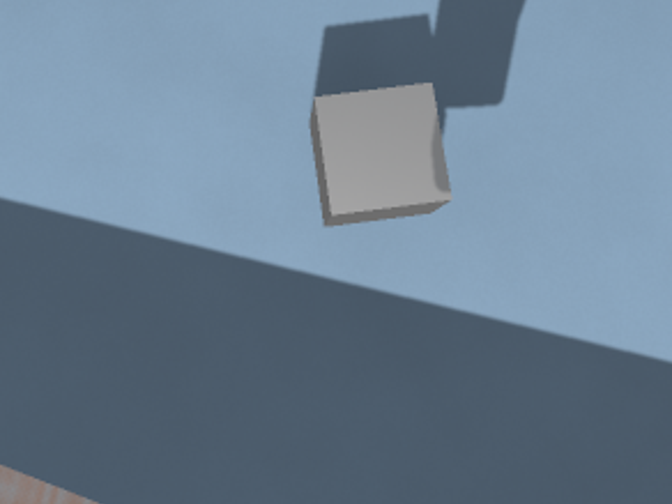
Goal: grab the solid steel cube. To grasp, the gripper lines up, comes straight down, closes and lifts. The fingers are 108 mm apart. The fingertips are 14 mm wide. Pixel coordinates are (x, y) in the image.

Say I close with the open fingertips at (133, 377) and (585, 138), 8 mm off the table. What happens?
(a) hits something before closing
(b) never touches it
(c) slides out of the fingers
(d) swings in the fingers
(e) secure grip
c
